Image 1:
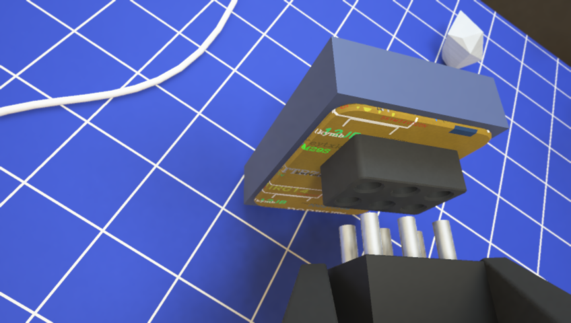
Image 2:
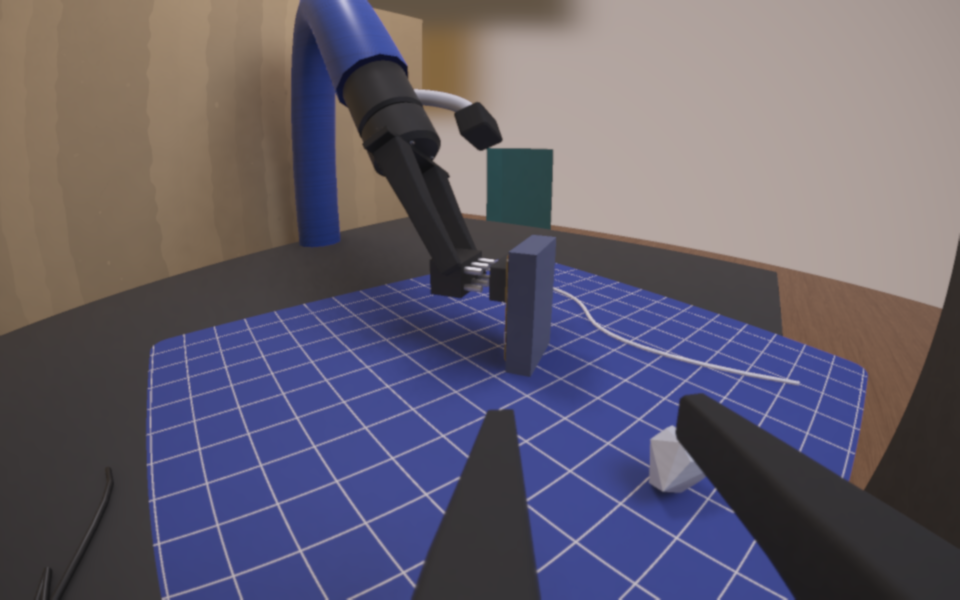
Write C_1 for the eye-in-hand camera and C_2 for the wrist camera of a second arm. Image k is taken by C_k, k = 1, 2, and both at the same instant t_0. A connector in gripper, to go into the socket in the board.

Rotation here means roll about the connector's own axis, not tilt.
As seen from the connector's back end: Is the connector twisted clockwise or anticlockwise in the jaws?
Clockwise
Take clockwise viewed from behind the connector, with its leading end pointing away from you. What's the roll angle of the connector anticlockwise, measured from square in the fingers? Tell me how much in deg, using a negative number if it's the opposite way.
-23
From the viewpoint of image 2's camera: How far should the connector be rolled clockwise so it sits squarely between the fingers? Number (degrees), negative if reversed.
23
